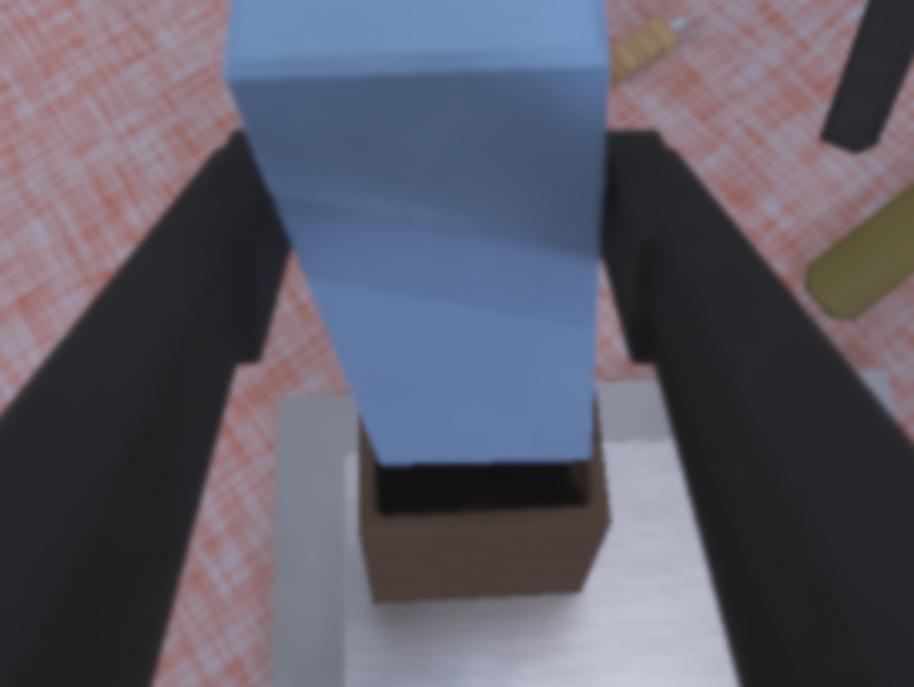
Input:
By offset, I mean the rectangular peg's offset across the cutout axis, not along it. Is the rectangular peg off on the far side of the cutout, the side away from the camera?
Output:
Yes

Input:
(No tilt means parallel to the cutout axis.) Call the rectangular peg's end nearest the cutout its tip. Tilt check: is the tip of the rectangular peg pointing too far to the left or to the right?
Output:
right

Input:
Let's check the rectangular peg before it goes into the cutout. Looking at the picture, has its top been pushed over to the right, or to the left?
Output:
Left

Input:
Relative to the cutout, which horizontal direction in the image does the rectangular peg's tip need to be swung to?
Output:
Left

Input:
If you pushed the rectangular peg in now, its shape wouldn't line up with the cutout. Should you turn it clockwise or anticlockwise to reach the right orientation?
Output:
Turn it anticlockwise.
